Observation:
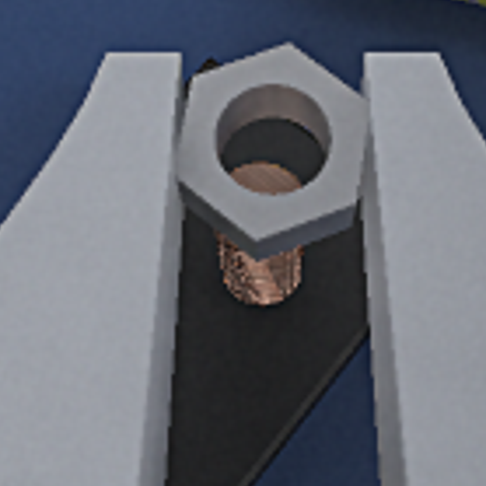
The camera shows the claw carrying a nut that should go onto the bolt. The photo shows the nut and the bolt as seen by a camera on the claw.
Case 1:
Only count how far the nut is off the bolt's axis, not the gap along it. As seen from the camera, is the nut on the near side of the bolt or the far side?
far

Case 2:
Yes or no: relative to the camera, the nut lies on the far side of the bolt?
Yes

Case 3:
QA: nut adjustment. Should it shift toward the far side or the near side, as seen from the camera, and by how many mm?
Near side, 1 mm

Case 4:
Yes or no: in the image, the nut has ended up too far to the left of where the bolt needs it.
No

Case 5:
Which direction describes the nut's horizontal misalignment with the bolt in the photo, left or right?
Right

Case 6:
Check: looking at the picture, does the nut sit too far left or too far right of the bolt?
Too far right
